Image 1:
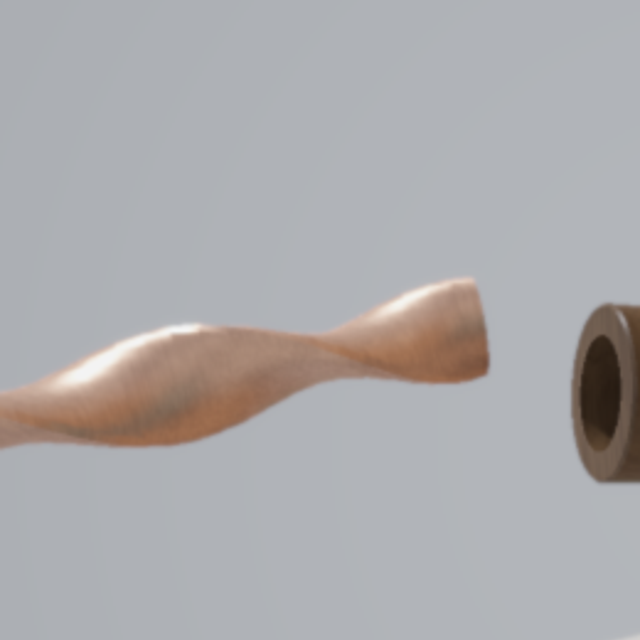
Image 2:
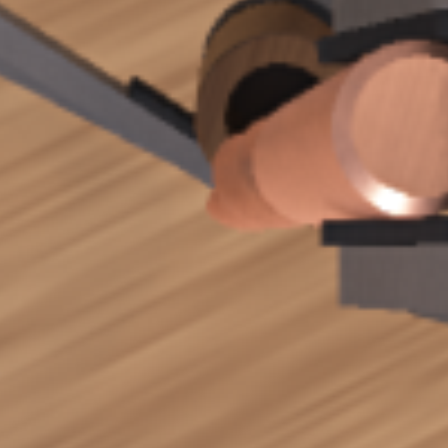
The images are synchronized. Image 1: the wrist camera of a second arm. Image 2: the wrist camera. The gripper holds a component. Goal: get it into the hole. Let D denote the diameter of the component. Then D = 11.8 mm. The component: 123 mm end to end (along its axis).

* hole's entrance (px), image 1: [599, 393]
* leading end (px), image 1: [478, 327]
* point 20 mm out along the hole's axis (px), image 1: [433, 387]
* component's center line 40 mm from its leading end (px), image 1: [88, 403]
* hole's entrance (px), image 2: [279, 117]
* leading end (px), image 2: [245, 184]
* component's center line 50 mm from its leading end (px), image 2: [292, 168]
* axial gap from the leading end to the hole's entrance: 15 mm
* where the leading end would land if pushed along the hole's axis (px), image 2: [245, 160]
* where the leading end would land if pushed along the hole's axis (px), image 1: [601, 334]
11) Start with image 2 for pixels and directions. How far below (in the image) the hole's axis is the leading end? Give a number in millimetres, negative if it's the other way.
+6
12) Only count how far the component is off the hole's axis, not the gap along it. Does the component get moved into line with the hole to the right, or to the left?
right
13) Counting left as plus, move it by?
-4 mm
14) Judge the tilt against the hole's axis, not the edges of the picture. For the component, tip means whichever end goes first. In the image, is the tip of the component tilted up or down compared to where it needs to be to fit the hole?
down
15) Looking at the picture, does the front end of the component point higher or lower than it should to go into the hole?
lower
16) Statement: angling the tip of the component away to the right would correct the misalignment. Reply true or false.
true
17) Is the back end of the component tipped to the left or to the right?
right
